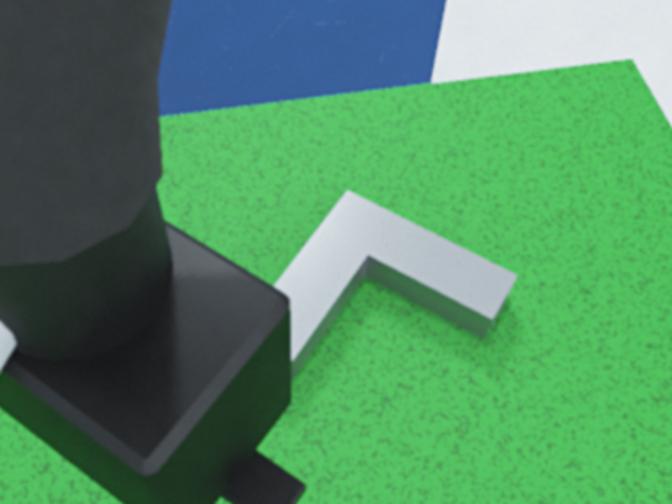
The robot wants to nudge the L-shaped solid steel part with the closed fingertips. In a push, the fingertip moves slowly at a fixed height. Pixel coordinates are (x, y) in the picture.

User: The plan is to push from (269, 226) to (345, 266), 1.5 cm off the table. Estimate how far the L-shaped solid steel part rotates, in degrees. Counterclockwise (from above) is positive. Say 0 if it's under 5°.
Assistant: 0

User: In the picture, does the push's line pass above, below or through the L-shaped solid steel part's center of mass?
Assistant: Through it

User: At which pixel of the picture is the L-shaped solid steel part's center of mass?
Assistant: (367, 280)

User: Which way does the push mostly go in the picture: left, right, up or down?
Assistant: right
